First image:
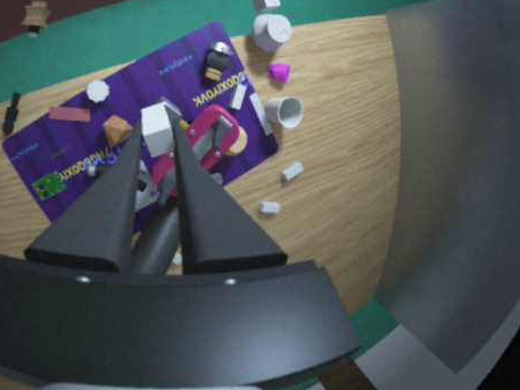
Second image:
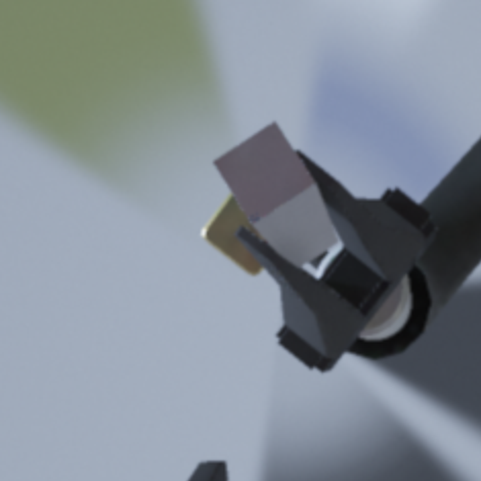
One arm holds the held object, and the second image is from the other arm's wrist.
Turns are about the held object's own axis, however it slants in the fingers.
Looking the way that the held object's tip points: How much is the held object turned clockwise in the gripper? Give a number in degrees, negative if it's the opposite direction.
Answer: -19
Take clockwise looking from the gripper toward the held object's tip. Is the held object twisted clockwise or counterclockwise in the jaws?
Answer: Counterclockwise
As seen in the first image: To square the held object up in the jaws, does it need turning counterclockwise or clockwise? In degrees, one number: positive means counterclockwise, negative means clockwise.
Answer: -19
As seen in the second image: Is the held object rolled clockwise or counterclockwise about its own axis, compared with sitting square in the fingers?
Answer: Clockwise
